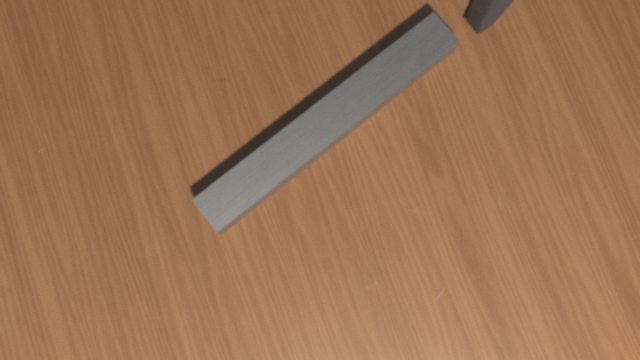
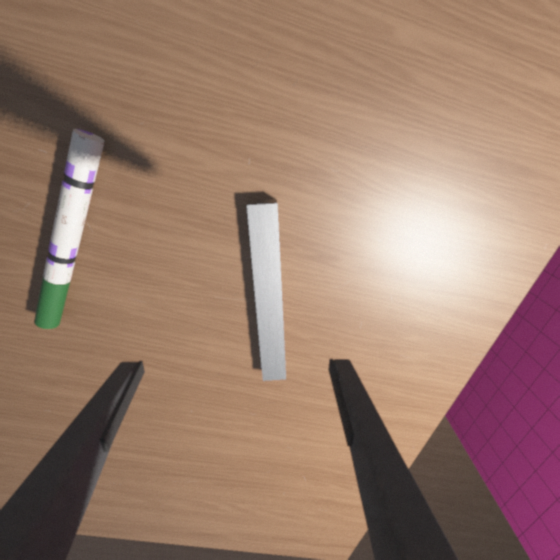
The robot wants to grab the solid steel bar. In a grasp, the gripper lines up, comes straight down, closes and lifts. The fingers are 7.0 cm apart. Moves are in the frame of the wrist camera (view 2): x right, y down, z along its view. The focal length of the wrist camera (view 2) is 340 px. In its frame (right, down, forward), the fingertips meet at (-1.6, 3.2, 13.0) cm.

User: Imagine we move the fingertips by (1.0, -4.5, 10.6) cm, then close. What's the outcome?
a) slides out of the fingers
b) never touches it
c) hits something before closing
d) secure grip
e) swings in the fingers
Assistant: d

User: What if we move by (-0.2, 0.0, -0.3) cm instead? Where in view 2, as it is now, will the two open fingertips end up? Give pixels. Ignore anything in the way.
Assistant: (135, 368) and (324, 365)

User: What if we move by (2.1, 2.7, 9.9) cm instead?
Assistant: (234, 369) and (338, 367)

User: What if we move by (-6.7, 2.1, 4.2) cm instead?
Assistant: (43, 386) and (185, 384)

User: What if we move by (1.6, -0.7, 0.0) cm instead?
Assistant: (186, 347) and (369, 345)
